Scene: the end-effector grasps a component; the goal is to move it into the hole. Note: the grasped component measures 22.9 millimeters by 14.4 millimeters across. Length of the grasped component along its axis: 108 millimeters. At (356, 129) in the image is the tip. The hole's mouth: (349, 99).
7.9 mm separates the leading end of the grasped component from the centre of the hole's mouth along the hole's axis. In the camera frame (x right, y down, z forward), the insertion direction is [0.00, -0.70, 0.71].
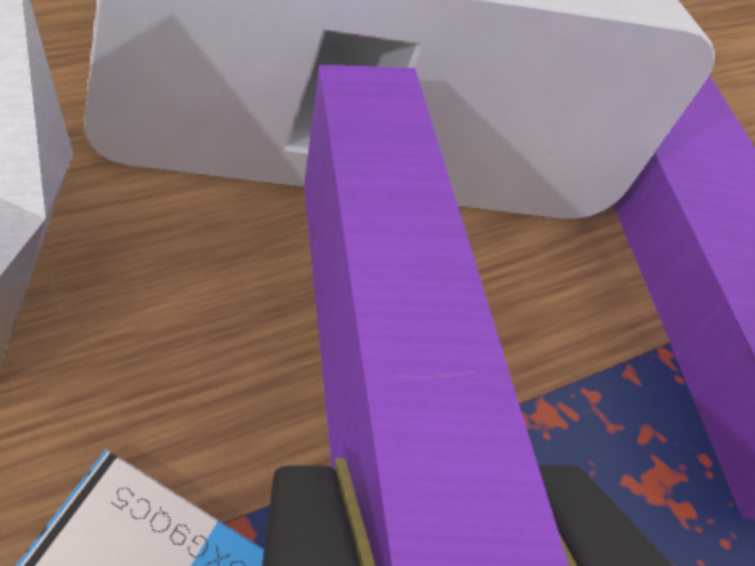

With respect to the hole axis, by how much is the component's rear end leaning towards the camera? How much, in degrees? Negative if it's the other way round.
5
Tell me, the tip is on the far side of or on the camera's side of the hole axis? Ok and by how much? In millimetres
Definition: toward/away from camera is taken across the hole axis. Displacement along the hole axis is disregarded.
0.1 mm to the camera's side
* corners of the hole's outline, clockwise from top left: (326, 33), (417, 46), (370, 158), (287, 148)
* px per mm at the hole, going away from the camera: 4.7
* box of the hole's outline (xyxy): [287, 33, 417, 158]
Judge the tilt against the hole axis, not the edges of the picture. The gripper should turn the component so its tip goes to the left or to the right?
So the tip goes to the left.
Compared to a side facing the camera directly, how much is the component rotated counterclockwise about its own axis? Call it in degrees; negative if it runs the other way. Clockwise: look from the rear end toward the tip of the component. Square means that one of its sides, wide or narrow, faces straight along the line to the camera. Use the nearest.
-17
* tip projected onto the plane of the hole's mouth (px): (349, 99)
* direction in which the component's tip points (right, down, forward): [0.06, -0.64, 0.76]
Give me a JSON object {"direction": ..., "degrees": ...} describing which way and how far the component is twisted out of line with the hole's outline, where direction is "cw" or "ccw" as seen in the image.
{"direction": "ccw", "degrees": 9}
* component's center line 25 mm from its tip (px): (375, 230)
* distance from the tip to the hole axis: 0.1 mm
